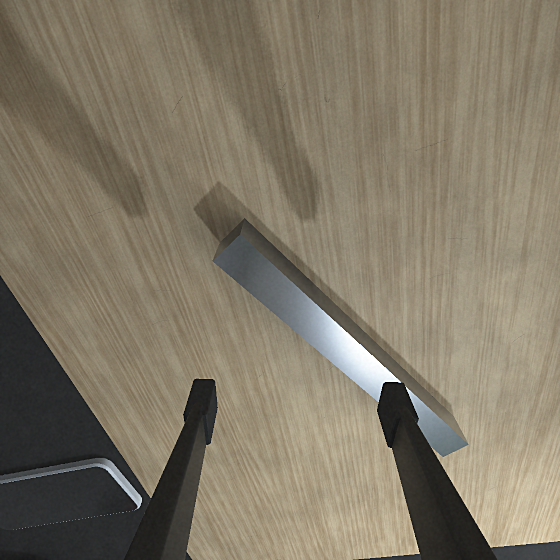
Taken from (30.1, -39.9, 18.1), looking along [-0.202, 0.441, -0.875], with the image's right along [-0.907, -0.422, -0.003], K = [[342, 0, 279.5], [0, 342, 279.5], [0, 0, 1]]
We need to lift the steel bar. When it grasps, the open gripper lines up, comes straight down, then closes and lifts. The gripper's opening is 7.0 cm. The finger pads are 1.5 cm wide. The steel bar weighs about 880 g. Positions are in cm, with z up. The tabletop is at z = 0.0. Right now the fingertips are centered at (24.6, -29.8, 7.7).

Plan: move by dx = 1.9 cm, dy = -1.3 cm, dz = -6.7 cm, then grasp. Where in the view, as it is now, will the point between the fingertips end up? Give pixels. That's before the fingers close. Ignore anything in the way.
(272, 279)

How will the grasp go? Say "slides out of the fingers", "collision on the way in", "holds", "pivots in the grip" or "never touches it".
pivots in the grip

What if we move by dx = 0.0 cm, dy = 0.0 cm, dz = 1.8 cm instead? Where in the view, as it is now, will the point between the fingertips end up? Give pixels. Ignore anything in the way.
(300, 430)

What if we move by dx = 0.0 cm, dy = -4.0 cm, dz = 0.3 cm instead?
(346, 331)
